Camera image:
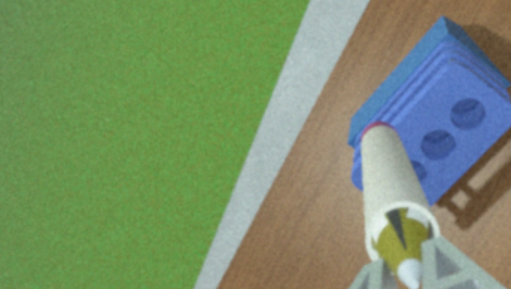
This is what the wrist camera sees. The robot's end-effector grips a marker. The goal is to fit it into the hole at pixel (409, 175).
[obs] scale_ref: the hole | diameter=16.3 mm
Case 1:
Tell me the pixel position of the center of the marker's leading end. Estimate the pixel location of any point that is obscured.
[379, 139]

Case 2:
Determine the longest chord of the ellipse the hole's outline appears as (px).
34

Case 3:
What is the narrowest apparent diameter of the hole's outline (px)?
29

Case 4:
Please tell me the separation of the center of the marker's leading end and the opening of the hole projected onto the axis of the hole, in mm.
21.0

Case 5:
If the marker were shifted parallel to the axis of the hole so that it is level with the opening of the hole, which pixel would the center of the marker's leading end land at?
[380, 116]

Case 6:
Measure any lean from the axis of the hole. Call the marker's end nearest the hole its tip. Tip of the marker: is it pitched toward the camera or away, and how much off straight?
Away, 18.6°

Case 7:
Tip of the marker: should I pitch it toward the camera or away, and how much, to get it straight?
Toward, 18.6°

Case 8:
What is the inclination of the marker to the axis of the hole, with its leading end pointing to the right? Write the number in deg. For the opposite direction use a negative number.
-3.9

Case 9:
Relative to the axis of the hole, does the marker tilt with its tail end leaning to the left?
no

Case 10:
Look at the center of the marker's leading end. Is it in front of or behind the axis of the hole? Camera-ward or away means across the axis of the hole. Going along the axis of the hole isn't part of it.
in front
